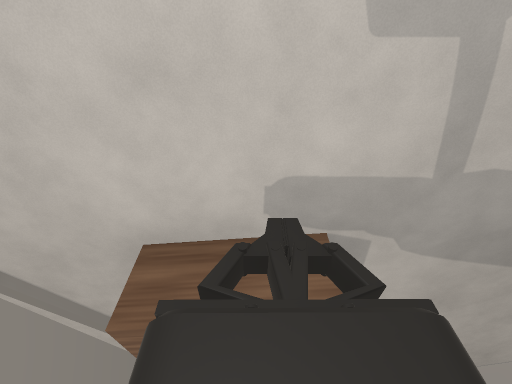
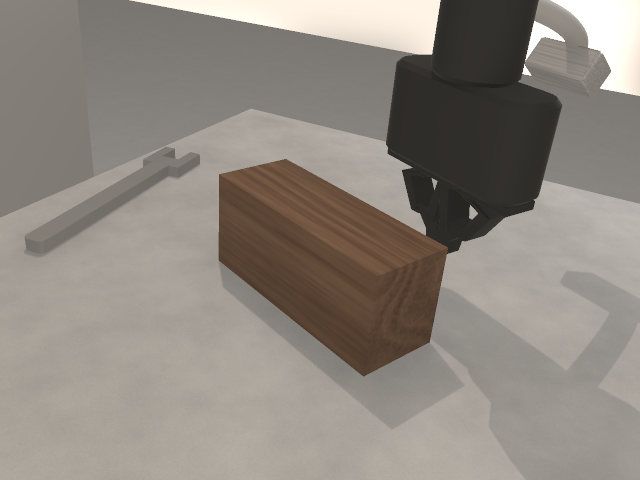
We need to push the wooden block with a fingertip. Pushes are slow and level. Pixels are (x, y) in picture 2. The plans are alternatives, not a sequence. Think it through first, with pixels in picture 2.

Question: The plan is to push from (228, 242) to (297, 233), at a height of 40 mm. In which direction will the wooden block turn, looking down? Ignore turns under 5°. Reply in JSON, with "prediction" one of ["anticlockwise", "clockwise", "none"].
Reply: Center of mass: (320, 254)
Looking along the push, its line passes 17 mm left of the center of mass.
Pushing on the left turns it clockwise.
Answer: {"prediction": "clockwise"}

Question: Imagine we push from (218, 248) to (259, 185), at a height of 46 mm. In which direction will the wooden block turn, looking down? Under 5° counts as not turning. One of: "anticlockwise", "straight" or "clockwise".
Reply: Center of mass: (320, 254)
Looking along the push, its line passes 54 mm left of the center of mass.
Pushing on the left turns it clockwise.
Answer: clockwise
